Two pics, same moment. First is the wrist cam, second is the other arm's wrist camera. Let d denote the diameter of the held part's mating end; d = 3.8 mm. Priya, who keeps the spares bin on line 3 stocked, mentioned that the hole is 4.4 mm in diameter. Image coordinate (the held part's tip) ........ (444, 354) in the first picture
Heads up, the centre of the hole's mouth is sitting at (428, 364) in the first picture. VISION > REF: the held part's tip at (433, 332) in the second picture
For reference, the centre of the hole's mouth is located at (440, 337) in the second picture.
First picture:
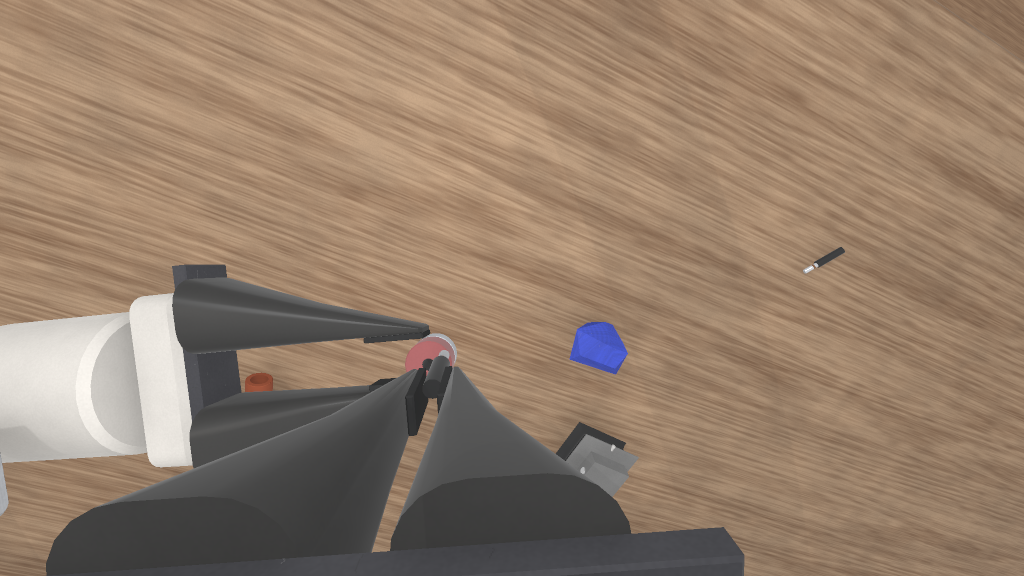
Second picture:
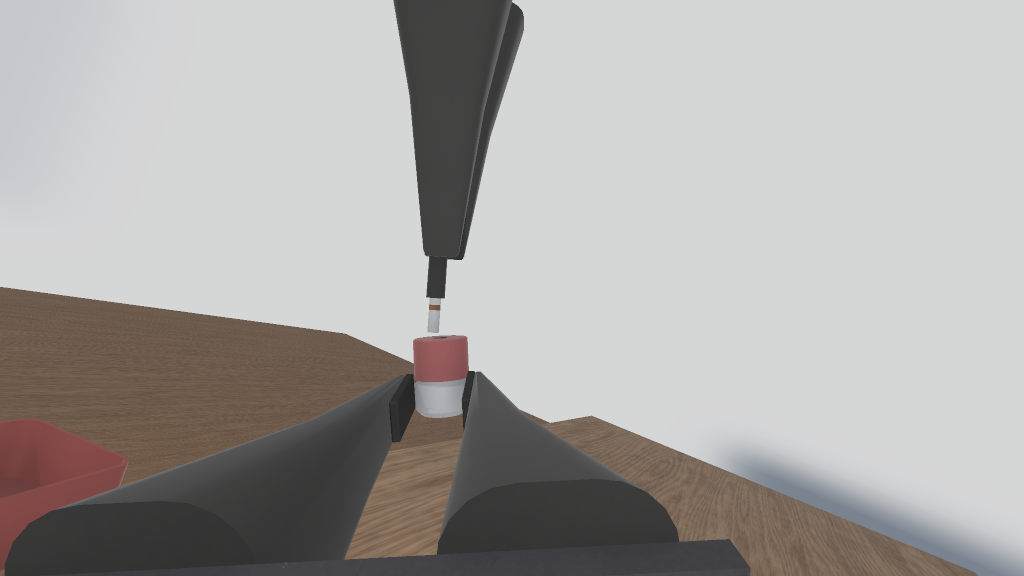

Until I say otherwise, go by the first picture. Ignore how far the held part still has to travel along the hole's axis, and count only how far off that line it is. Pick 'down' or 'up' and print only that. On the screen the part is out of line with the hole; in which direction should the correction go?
down
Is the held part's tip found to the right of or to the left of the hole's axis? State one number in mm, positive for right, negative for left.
6
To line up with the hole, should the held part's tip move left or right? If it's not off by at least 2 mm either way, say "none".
Left
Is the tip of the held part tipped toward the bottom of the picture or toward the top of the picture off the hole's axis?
Up
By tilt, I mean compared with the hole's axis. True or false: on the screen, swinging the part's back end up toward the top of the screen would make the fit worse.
False
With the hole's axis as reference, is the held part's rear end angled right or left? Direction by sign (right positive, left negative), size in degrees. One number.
1
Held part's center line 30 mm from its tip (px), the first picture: (434, 382)
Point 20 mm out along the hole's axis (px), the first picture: (419, 376)
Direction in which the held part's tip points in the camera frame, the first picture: [-0.04, -0.14, 0.99]
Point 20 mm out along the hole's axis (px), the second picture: (437, 276)
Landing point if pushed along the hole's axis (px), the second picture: (433, 336)
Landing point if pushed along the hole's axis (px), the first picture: (444, 354)
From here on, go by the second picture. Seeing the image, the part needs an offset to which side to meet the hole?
The right
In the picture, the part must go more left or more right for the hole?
More right
